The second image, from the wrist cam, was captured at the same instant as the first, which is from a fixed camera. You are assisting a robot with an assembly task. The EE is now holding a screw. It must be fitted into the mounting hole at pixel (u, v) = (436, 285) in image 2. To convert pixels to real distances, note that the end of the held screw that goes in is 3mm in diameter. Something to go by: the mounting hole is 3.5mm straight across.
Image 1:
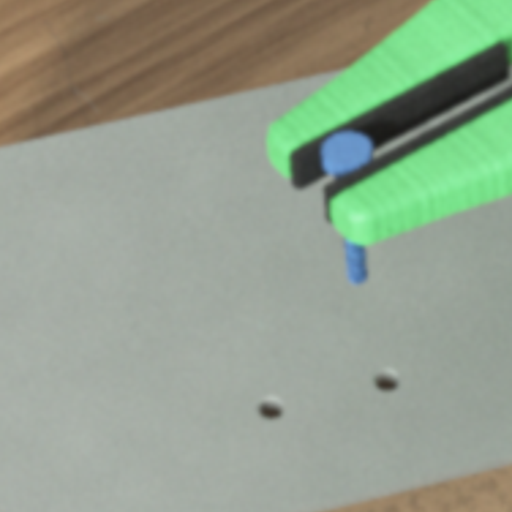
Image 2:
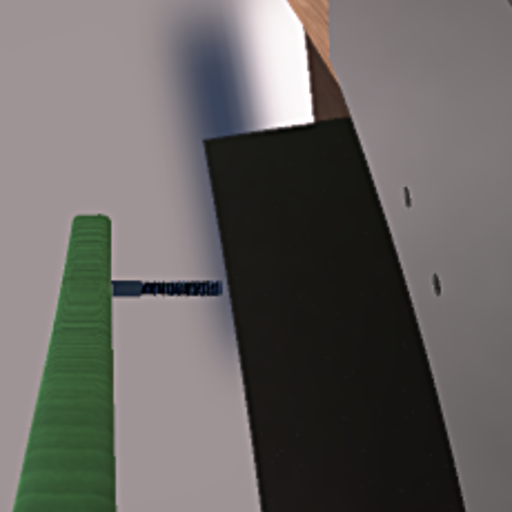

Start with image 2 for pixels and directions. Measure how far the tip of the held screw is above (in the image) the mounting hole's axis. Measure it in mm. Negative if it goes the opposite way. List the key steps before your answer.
Tip at x=221, y=288, mounting hole at x=436, y=285
Gap along the axis ≈ 36.8 mm
Pushed straight in, it lands at x=421, y=255
Its miss has a component of 32.0 px up in the image
Scale that way ≈ 5.75 px/mm
Offset = 32.0 / 5.75 = 5.6 mm
=> 5.6
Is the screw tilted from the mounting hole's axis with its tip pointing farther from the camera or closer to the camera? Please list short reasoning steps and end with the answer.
If it were straight, the screw would be seen about 90° from end-on
It's seen about 83° from end-on
Its back end leans 90 - 83 = 7° closer to the camera, so its tip points farther from the camera
=> farther
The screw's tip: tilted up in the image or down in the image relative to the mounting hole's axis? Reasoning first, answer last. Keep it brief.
Tip at x=221, y=288
10 mm back along its center line: x=164, y=288
If it were straight, that would be at x=165, y=297
The difference has a component of 8.6 px up in the image
At about 5.66 px/mm, that's 8.6 / 5.66 = 1.5 mm
Its back end leans asin(1.5 / 10) = 9° that way, so its tip points down in the image
=> down
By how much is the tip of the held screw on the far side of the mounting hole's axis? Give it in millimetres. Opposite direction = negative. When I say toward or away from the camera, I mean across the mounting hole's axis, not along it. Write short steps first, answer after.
Image 2: tip at x=221, y=288, mounting hole at x=436, y=285
Image 1: tip at x=357, y=277, mounting hole at x=386, y=379
Let g be the gap along the axis, d the offset away from image 2's camera, and s the offset downward in image 2
s ≈ -5.6 mm
In image 2 it looks 37.2 mm out along the axis: 0.96 g + 0.27 d + 0.01 s = 37.2
In image 1 it looks 14.4 mm out along the axis: 0.53 g - 0.84 d - 0.09 s = 14.4
Solving: g = 36.9 mm, d = 6.7 mm
=> 6.7
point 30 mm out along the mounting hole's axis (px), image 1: x=400, y=274
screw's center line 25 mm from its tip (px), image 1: x=347, y=157
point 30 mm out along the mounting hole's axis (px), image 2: x=265, y=314
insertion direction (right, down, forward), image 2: [0.98, -0.16, -0.14]
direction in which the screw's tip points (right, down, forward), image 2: [1.00, 0.00, -0.02]
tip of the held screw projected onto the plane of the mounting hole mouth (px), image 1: x=343, y=406
